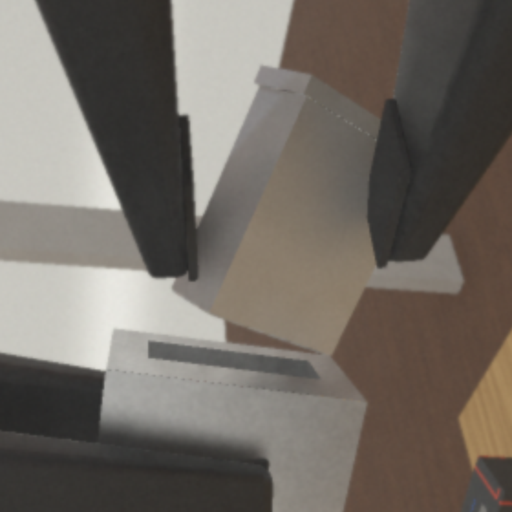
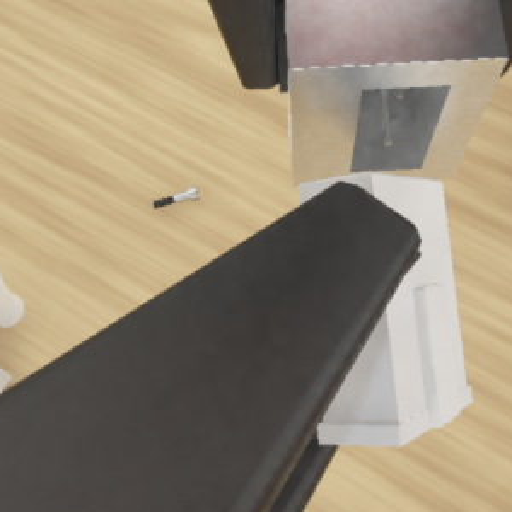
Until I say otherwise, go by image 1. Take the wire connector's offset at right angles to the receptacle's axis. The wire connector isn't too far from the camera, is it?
No, it isn't.
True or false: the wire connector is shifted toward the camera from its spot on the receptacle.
True
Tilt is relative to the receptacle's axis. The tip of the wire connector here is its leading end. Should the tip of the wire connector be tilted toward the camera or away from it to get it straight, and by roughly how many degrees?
Away from the camera, 6°
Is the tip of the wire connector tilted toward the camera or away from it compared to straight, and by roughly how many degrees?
Toward the camera, 6°
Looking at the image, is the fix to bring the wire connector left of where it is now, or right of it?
The fix is to bring it left.
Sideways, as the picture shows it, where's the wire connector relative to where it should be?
Too far right
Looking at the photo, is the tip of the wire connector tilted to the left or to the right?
To the left.
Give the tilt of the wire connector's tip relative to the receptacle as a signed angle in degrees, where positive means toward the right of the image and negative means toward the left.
-15°
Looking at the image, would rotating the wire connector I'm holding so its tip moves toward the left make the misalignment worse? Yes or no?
Yes
